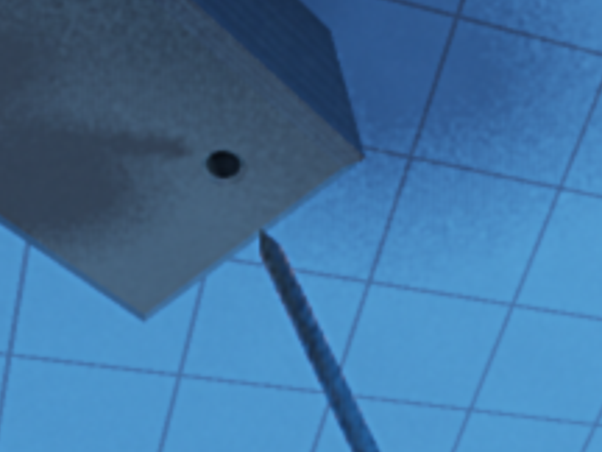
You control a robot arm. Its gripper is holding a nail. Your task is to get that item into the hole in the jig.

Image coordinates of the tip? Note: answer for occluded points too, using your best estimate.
(260, 229)

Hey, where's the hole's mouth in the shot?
(223, 167)

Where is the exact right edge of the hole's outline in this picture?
(241, 166)

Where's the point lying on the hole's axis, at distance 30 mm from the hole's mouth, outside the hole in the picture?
(260, 364)

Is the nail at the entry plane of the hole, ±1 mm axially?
No

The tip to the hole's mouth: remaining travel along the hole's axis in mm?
12 mm

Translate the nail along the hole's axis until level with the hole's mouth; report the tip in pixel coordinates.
(245, 156)

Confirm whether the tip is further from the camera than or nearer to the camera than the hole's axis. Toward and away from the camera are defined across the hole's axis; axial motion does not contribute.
Nearer

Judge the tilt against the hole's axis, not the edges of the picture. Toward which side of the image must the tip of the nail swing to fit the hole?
Right
